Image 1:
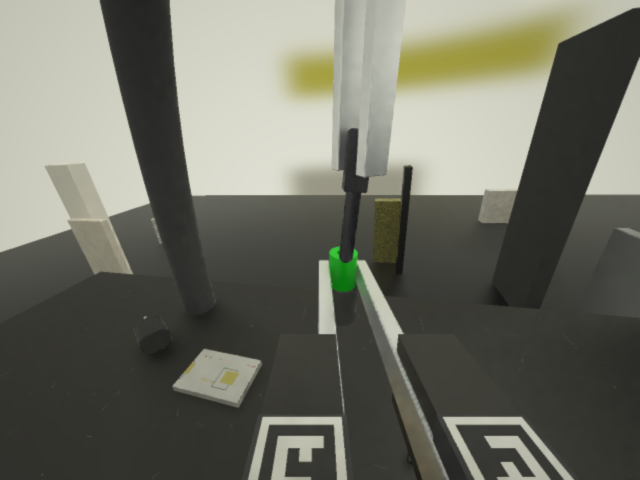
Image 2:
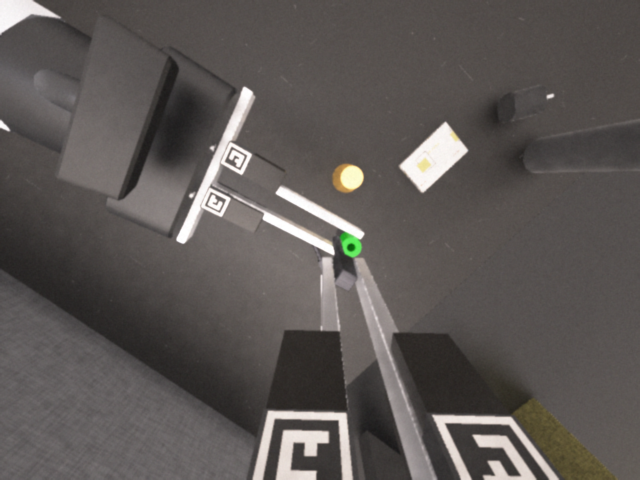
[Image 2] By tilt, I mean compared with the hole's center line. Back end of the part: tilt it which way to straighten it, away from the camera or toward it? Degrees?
Toward the camera, 7°

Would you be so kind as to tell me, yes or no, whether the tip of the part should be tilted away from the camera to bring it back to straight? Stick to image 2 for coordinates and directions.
Yes

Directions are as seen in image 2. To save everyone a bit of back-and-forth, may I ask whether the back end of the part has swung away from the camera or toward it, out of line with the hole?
Away

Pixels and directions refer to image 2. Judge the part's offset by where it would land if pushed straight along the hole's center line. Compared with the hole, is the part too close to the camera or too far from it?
Too close

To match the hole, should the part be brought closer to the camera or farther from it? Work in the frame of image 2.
Farther

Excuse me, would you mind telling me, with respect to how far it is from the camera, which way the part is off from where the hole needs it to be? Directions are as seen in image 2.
Too near the camera

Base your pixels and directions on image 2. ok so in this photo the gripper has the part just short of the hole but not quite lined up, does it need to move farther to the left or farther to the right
farther to the right
